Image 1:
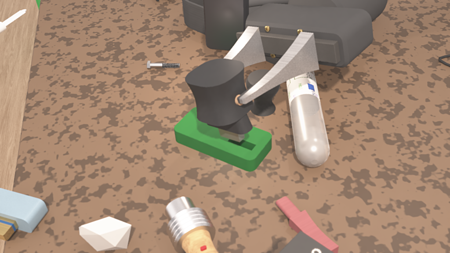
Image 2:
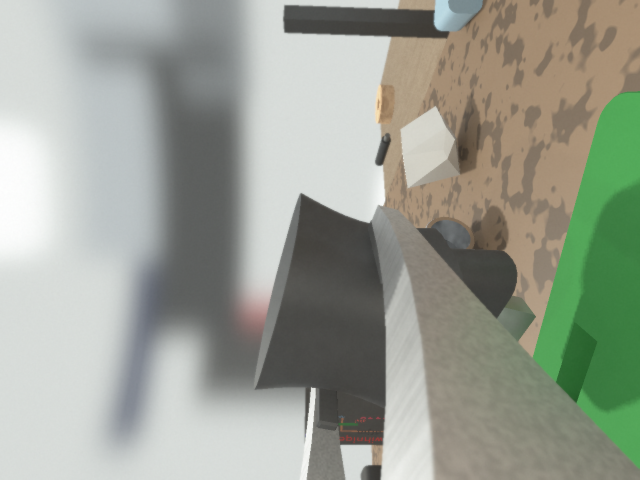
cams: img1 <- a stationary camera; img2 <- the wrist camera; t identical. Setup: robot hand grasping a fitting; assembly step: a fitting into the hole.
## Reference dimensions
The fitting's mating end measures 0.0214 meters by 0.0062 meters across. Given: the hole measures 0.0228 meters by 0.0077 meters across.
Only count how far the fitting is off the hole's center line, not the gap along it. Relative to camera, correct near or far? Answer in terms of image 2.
Near
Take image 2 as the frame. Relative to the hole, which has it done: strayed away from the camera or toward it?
away
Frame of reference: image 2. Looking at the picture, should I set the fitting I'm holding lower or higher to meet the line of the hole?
lower
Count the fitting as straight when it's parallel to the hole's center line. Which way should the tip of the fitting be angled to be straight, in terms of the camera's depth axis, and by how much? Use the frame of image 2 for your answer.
Toward the camera, 10.1°
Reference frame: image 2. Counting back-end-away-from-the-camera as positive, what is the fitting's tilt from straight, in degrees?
-10.1 degrees
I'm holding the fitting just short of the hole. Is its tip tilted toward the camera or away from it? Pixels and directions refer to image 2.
Away from the camera.
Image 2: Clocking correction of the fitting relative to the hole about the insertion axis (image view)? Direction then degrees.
CCW 8.7 deg
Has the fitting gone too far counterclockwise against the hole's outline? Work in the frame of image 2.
No
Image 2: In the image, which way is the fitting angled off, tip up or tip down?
Tip down
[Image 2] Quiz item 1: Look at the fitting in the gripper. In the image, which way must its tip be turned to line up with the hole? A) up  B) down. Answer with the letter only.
A
